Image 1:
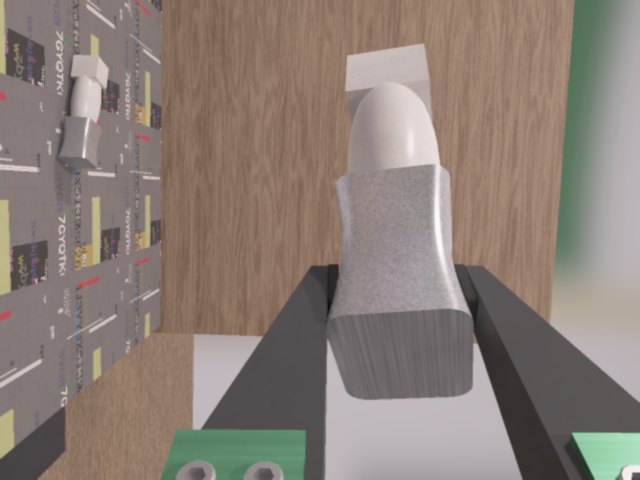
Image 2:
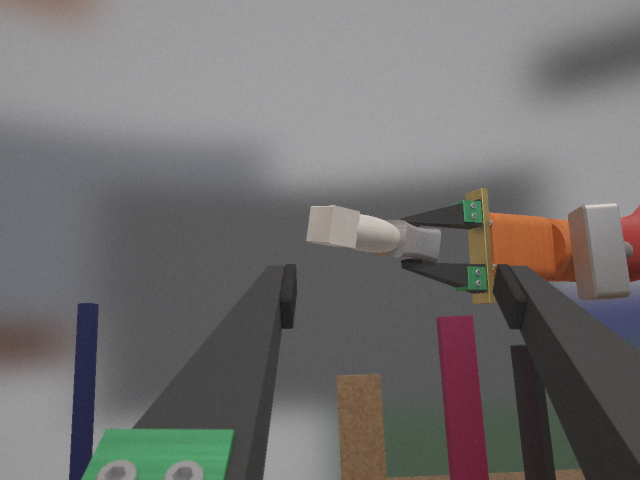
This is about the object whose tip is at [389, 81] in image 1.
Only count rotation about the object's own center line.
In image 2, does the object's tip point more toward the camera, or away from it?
Toward
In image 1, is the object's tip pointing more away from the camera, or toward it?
Away
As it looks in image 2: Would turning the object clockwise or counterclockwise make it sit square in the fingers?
Counterclockwise
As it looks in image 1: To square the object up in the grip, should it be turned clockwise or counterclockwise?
Clockwise
